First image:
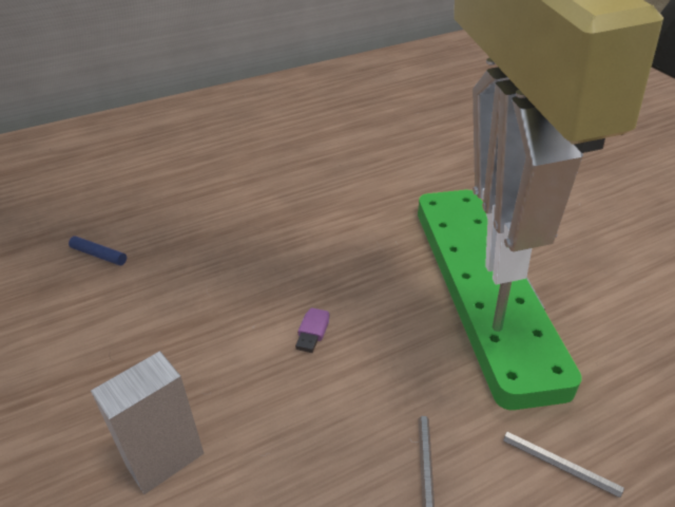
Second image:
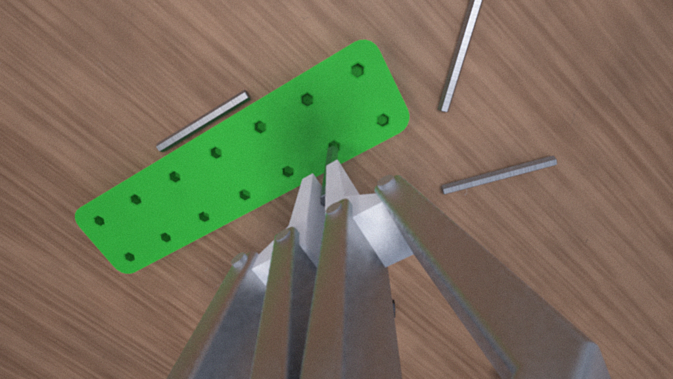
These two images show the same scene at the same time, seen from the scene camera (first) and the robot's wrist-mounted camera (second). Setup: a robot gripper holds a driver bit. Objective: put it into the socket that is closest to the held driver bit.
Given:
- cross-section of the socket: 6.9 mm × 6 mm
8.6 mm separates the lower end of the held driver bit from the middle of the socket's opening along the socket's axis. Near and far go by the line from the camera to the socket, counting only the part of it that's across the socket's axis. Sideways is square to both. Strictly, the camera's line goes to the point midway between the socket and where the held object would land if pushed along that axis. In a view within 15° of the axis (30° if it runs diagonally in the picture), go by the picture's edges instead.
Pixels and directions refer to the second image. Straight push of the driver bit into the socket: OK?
Yes. It's lined up and straight, so slide it straight in.
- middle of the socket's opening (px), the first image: [494, 337]
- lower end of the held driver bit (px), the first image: [497, 328]
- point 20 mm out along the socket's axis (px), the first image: [500, 316]
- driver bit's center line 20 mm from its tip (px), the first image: [501, 306]
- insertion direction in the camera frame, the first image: [0.02, 0.75, 0.66]
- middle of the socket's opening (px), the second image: [333, 147]
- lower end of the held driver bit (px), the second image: [332, 151]
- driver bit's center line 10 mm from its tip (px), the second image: [332, 156]
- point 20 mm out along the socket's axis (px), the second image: [331, 156]
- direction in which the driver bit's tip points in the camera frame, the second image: [0.03, -0.38, 0.93]
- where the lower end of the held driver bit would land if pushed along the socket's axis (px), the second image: [333, 147]
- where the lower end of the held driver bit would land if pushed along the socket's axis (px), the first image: [494, 337]
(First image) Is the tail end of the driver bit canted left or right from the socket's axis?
left
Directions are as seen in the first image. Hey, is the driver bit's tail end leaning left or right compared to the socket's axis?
left
